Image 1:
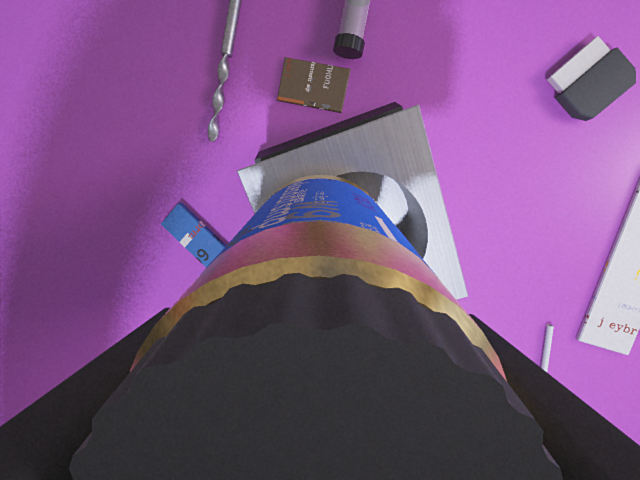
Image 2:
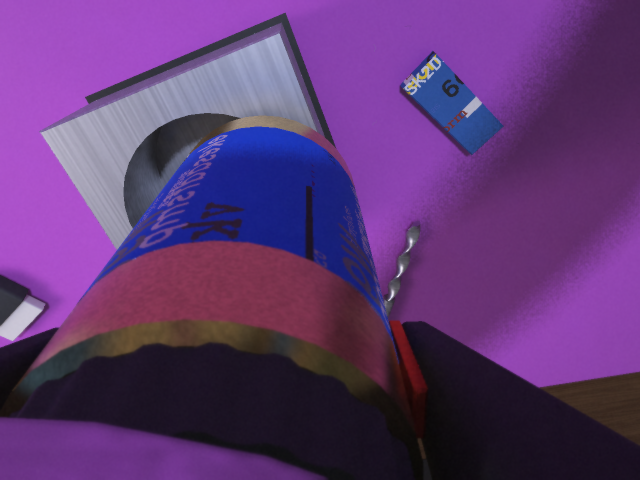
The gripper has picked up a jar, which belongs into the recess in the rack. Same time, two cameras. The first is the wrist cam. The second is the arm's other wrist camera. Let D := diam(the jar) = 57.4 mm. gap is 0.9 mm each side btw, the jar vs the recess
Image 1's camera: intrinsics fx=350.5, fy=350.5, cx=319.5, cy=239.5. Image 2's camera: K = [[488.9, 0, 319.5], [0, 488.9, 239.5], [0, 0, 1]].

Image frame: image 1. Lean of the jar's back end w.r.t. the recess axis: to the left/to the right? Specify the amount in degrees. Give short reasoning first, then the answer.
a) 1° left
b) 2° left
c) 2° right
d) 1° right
Leading end at [320, 240]
50 mm back along its center line: [319, 288]
If it were straight, that would be at [313, 288]
The difference has a component of 6.5 px to the right
At about 3.35 px/mm, that's 6.5 / 3.35 = 1.9 mm
Its back end leans asin(1.9 / 50) = 2° that way, so its leading end points to the left
Answer: c
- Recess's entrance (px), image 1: [359, 240]
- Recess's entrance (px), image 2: [216, 204]
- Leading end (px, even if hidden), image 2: [267, 202]
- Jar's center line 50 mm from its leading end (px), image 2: [252, 283]
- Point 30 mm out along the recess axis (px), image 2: [202, 246]
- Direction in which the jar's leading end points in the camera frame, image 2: [-0.02, -0.45, 0.89]
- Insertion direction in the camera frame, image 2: [-0.06, -0.45, 0.89]
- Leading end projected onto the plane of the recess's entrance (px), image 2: [268, 201]
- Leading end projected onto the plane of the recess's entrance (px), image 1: [320, 240]
